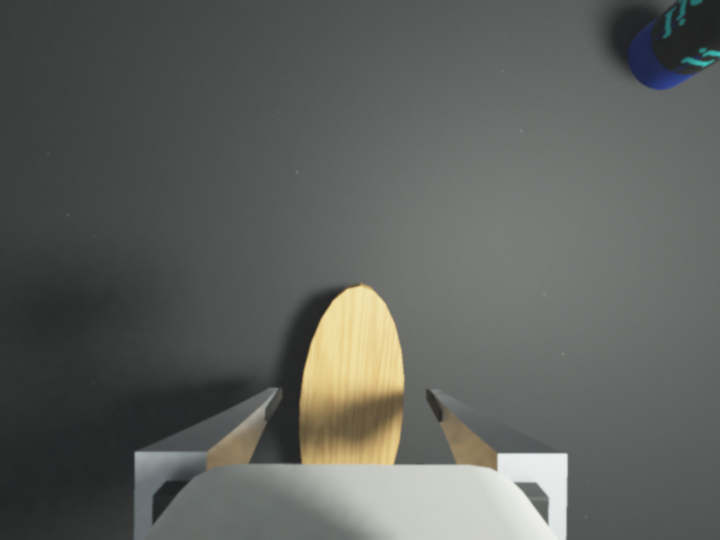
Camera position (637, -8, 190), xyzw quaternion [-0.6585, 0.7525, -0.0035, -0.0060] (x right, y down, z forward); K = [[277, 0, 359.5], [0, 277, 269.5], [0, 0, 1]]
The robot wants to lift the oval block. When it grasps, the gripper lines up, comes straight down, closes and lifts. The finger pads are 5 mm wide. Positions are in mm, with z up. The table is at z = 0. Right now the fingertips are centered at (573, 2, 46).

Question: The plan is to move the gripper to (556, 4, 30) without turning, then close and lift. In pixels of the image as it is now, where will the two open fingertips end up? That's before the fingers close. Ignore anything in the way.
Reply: (289, 411) and (418, 412)

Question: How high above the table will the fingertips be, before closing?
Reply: 30 mm

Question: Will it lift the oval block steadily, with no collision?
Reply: Yes
